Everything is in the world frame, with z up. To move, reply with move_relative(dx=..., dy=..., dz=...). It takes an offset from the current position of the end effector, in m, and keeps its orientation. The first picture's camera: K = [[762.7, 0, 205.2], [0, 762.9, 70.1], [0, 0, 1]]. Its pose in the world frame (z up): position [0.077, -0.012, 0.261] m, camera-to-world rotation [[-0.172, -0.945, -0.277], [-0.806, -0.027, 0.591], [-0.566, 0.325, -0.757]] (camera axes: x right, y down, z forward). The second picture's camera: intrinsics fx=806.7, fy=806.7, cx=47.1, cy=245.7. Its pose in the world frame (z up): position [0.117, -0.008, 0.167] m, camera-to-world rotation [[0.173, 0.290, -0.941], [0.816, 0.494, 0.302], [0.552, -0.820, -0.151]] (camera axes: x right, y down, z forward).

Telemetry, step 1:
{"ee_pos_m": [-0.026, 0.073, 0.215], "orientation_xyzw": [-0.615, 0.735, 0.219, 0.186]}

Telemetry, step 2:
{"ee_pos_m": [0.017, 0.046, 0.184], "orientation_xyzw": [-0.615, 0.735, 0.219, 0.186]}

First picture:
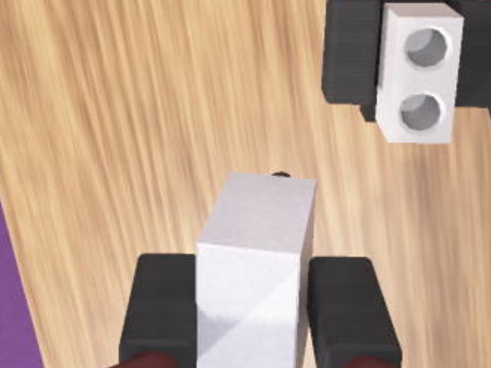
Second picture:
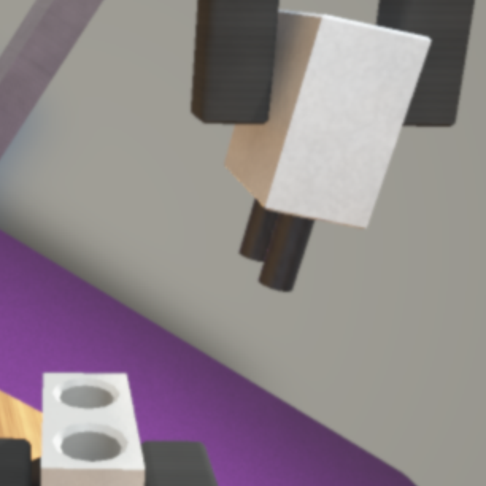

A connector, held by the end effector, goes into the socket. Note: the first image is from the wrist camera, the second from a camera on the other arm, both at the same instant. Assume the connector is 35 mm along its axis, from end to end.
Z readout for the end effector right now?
0.184

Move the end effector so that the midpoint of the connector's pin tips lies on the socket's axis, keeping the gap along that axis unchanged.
move_relative(dx=0.016, dy=-0.024, dz=-0.016)

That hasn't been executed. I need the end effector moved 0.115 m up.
move_relative(dx=0.000, dy=0.000, dz=0.115)
